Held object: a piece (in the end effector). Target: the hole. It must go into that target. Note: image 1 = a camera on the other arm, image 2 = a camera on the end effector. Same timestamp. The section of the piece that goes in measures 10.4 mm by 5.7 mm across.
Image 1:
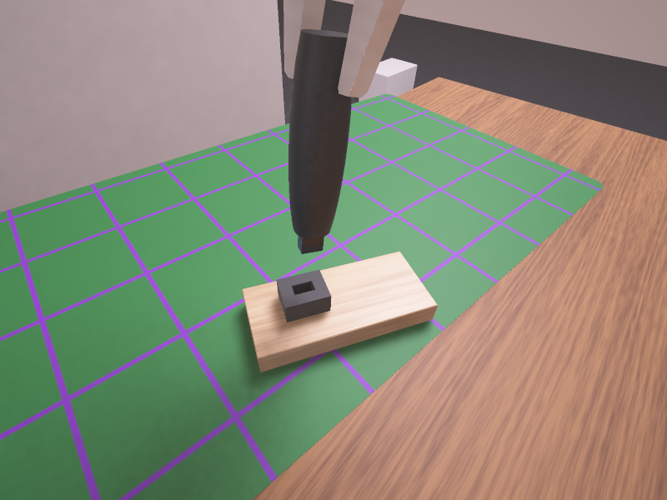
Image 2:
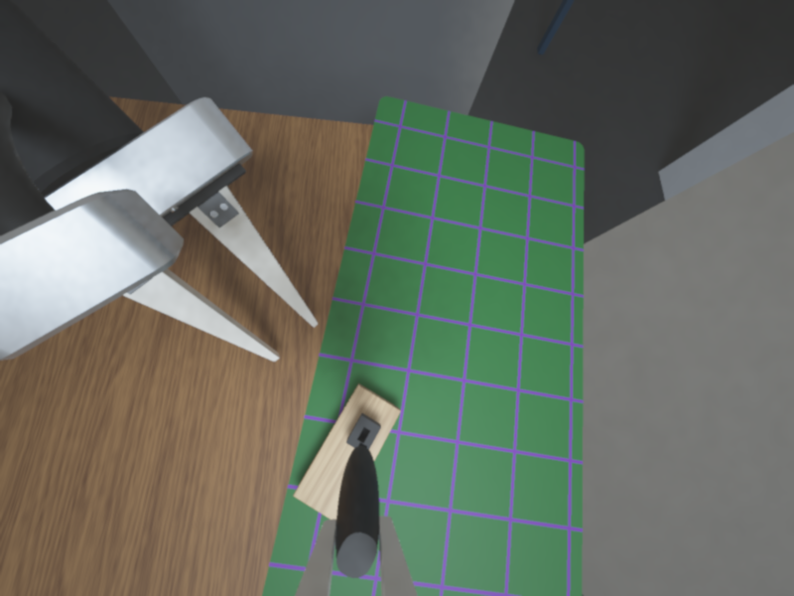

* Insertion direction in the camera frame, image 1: [-0.03, 0.72, 0.69]
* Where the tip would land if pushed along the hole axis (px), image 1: (310, 286)
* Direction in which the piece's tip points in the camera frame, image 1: [-0.10, 0.79, 0.61]
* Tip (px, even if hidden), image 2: (360, 450)
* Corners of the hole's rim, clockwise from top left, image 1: (291, 285), (311, 281), (314, 289), (294, 294)
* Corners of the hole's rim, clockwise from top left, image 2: (364, 427), (370, 430), (363, 443), (357, 439)
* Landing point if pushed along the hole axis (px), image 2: (361, 439)

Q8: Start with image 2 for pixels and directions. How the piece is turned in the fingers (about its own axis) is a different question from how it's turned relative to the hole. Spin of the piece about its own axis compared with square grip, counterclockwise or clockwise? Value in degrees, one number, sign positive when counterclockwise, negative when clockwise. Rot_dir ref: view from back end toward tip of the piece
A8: -27.6
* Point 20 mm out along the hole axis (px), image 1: (302, 260)
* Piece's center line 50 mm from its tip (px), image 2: (358, 495)
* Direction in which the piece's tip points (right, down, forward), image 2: [-0.11, 0.09, 0.99]
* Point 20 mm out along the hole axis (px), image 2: (363, 442)
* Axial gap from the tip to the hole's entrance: 27 mm

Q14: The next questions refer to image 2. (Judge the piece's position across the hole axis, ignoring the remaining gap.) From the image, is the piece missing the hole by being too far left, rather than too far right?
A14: Yes
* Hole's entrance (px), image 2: (363, 435)

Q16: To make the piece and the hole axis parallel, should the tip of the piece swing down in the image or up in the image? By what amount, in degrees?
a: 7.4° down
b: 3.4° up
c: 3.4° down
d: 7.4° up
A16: a

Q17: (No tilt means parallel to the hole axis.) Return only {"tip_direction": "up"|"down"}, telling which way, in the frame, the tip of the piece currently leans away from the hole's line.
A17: {"tip_direction": "up"}
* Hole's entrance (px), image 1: (303, 287)

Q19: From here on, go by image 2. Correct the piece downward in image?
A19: No
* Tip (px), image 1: (310, 248)
